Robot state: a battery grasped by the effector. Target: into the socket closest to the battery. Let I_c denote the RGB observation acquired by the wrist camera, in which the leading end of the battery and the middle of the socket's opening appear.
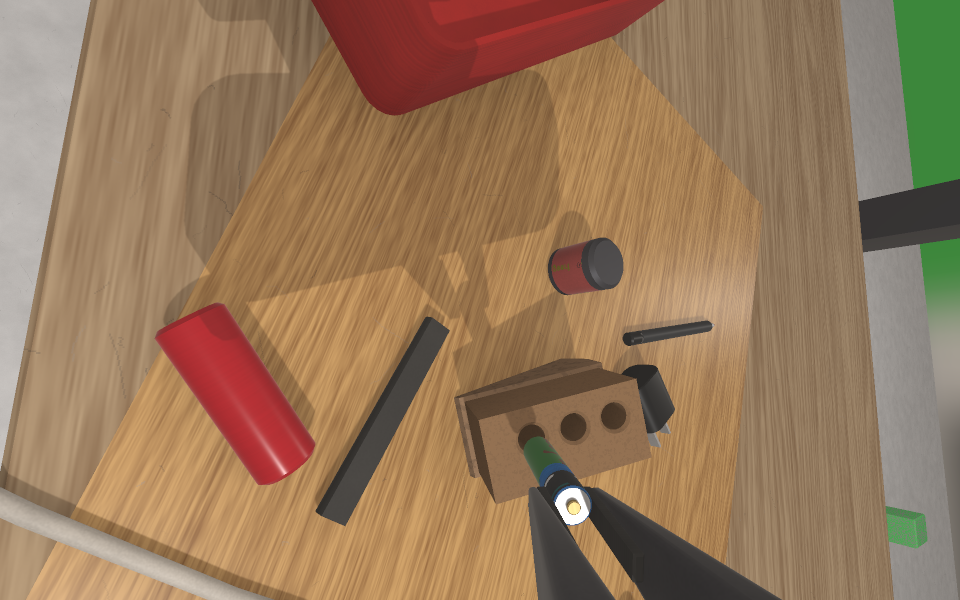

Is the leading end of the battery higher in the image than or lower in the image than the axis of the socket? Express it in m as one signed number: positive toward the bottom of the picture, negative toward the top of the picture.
0.0001

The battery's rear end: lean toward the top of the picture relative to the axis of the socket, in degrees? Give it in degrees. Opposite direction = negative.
-1
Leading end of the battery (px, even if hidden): (537,450)
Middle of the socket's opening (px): (532,439)
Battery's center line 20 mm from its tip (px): (550,471)
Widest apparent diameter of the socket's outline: 29 px
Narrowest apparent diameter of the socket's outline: 27 px
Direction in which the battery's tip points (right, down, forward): [-0.08, 0.01, 1.00]
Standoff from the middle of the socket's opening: 0.0133 m
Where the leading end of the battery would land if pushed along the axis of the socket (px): (526,440)
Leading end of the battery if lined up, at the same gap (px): (544,450)
